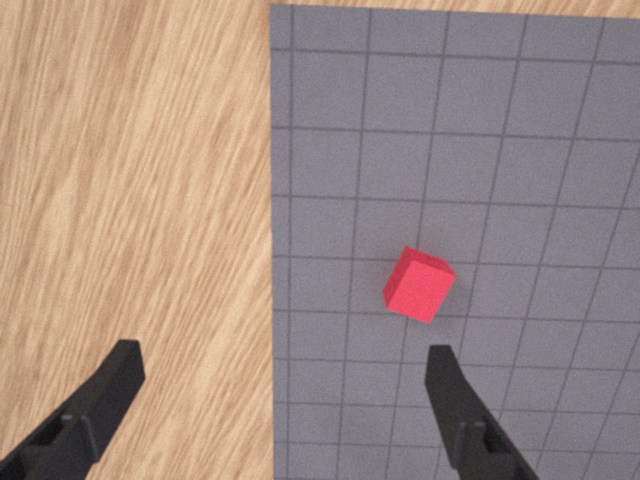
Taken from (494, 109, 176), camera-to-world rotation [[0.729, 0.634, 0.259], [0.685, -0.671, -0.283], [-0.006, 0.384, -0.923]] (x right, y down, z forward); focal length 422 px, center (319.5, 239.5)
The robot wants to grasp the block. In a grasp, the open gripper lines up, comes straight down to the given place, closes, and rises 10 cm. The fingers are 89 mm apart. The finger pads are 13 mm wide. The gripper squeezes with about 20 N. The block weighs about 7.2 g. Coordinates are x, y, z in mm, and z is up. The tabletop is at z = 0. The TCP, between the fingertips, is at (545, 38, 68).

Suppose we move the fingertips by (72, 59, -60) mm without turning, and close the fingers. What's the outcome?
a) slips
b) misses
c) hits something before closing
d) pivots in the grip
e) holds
c

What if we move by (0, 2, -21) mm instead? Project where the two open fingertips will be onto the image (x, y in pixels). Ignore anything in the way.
(170, 317) and (417, 322)
